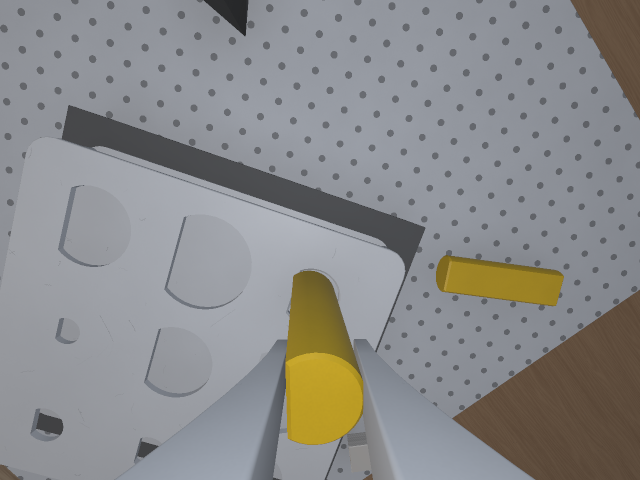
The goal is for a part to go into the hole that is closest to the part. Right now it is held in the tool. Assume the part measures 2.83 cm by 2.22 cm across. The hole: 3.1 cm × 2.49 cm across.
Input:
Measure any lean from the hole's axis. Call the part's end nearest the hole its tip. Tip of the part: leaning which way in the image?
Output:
Left

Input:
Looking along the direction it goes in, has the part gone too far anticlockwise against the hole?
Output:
Yes

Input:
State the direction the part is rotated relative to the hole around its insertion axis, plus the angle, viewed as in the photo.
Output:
counterclockwise, 19°

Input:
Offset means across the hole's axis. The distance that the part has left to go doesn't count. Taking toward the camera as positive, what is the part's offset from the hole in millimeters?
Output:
2.1 mm

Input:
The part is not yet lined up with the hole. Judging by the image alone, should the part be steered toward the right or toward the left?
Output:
Toward the right

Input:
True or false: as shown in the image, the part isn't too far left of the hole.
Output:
False
